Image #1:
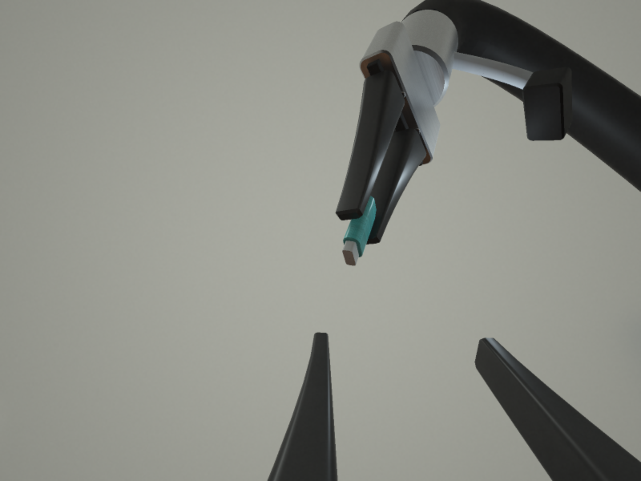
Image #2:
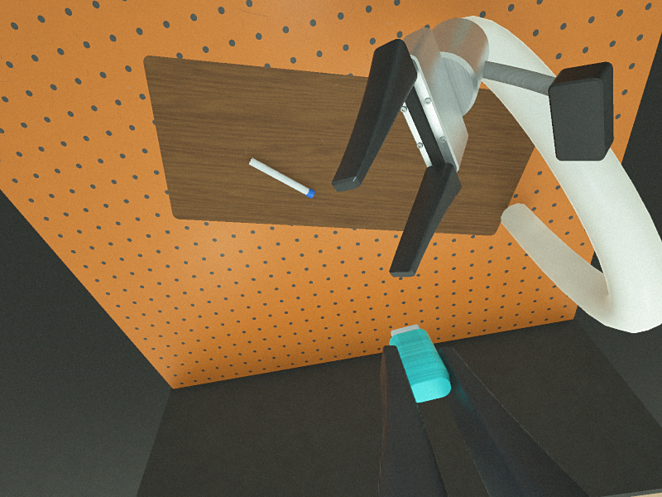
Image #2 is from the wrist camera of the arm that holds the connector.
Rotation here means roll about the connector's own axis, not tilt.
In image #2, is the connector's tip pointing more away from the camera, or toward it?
away
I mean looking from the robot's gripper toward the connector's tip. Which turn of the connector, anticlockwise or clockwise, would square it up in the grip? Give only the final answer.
clockwise
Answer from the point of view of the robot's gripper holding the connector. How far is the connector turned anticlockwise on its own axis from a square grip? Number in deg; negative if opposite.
18
